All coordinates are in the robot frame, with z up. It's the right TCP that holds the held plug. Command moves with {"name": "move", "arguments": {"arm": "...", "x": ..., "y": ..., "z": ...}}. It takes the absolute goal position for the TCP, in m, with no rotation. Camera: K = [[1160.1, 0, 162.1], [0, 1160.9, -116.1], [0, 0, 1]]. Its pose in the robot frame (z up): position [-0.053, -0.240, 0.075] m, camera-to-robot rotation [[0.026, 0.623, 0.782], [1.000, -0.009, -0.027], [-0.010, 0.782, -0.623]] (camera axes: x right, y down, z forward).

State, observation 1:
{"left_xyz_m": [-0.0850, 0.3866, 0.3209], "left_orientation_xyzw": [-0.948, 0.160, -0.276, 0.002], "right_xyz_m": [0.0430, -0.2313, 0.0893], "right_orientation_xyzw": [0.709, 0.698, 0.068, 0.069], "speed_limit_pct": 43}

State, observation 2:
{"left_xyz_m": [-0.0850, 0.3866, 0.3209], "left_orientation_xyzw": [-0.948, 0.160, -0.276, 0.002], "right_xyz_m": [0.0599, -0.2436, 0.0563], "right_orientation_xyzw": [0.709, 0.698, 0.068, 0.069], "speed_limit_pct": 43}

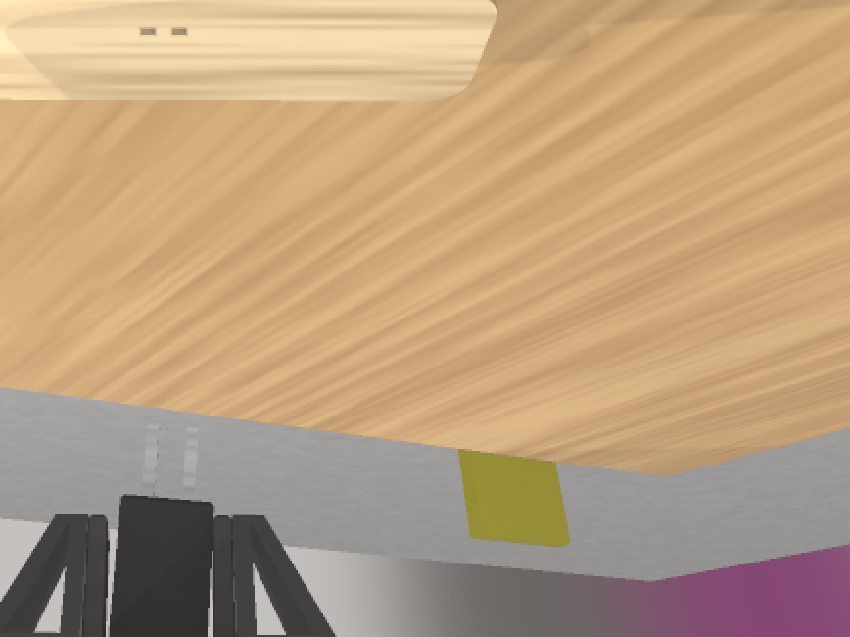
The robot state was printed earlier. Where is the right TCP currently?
[0.0599, -0.2436, 0.0563]
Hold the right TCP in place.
{"name": "move", "arguments": {"arm": "right", "x": 0.0599, "y": -0.2436, "z": 0.0563}}
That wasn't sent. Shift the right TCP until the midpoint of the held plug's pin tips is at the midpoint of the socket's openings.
{"name": "move", "arguments": {"arm": "right", "x": 0.0602, "y": -0.2449, "z": 0.0157}}
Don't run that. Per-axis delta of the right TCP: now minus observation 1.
[0.0169, -0.0123, -0.0330]
